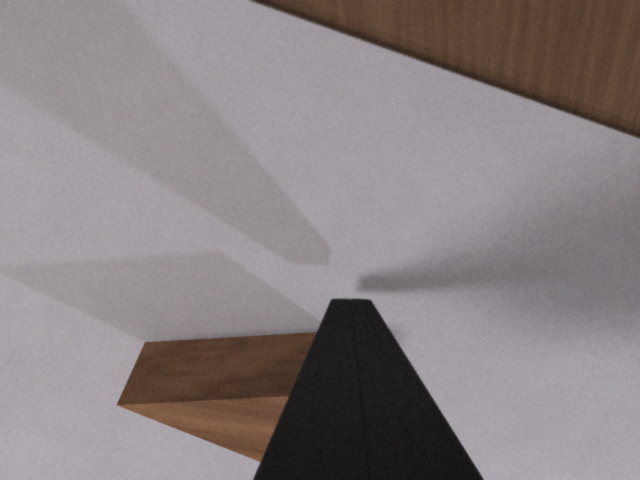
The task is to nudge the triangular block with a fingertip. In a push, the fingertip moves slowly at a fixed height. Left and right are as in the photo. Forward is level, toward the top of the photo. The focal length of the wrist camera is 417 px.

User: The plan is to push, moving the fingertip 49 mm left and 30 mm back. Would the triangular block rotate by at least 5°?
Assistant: Yes.
